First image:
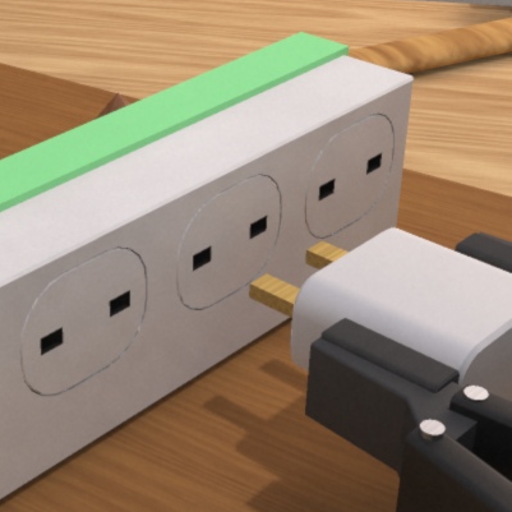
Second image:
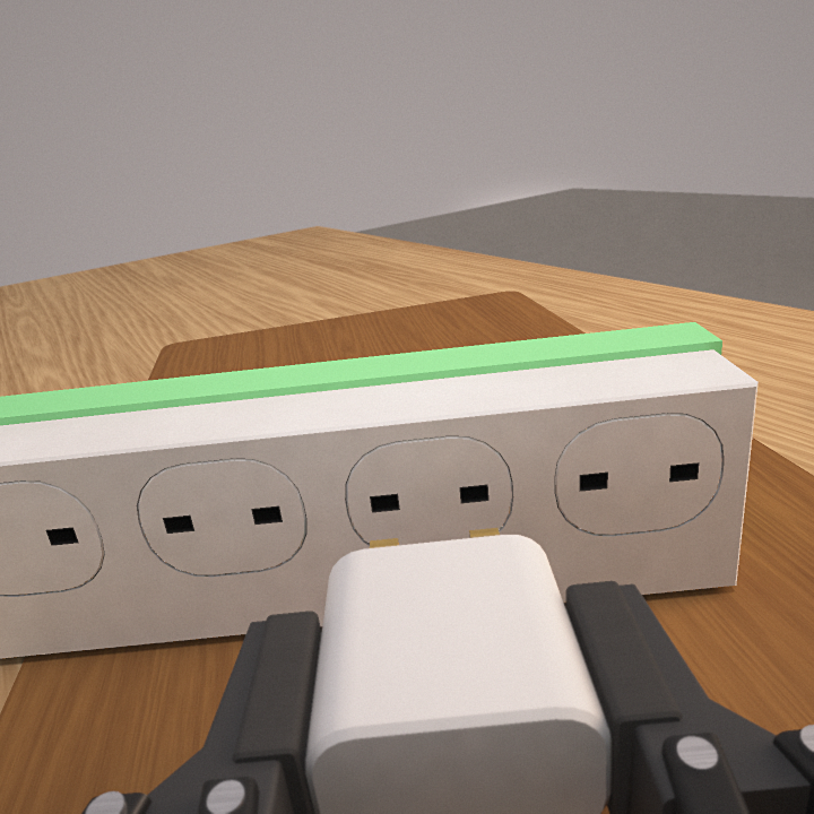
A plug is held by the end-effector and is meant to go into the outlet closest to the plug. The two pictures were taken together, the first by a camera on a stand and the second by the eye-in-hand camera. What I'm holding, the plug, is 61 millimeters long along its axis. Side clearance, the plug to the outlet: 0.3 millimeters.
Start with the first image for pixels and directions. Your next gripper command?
It's lined up and straight, so push it straight in.
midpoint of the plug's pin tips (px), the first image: [285, 267]
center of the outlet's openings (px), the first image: [230, 242]
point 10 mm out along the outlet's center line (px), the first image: [261, 256]
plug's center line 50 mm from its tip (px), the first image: [465, 348]
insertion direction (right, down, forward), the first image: [-0.68, -0.35, 0.65]
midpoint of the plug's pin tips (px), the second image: [434, 540]
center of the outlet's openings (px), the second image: [429, 498]
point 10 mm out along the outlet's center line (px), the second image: [431, 521]
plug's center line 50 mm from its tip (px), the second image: [454, 726]
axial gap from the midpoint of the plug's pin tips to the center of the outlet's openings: 17.4 mm
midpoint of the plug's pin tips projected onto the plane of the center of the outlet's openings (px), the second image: [430, 499]
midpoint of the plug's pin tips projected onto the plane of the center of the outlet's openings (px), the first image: [230, 243]
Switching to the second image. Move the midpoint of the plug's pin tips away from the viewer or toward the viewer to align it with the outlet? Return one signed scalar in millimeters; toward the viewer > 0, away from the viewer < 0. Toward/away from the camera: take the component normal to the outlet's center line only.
0.3
